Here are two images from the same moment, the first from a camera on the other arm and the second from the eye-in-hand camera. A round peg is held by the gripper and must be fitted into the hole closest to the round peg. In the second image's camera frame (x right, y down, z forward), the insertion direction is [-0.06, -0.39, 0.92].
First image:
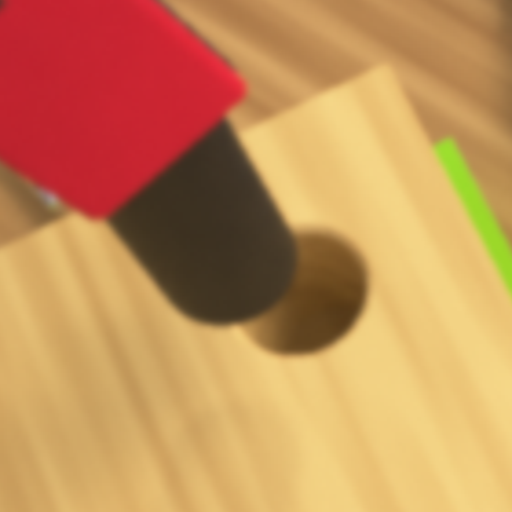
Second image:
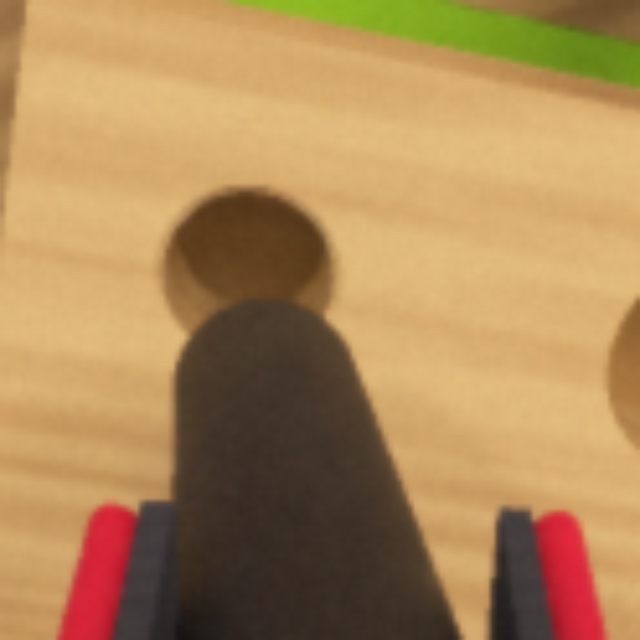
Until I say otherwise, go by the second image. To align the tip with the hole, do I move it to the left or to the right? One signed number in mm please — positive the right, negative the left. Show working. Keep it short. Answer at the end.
Tip at [266, 389], hole at [248, 280]
Gap along the axis ≈ 21.7 mm
Pushed straight in, it lands at [267, 331]
Its miss has a component of 17.9 px to the right
Scale that way ≈ 9.21 px/mm
Offset = 17.9 / 9.21 = 1.9 mm
Answer: -1.9
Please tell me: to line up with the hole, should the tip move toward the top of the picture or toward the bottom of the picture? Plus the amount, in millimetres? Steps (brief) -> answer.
Tip at [266, 389], hole at [248, 280]
Gap along the axis ≈ 21.7 mm
Pushed straight in, it lands at [267, 331]
Its miss has a component of 51.2 px toward the bottom of the picture
Scale that way ≈ 9.04 px/mm
Offset = 51.2 / 9.04 = 5.7 mm
Answer: 5.7 mm up
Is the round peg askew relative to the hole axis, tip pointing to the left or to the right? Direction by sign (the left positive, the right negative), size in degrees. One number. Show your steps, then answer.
Tip at [266, 389]
50 mm back along its center line: [307, 610]
If it were straight, that would be at [259, 611]
The difference has a component of 47.2 px to the right
At about 15.12 px/mm, that's 47.2 / 15.12 = 3.1 mm
Its tail end leans asin(3.1 / 50) = 4° that way, so its tip points to the left
Answer: 4
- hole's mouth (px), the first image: [297, 291]
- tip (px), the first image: [227, 260]
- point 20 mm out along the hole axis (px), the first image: [258, 228]
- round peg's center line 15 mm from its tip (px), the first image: [196, 214]
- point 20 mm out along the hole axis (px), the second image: [244, 328]
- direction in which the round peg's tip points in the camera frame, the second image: [-0.12, -0.39, 0.91]
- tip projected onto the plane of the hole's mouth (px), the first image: [272, 325]
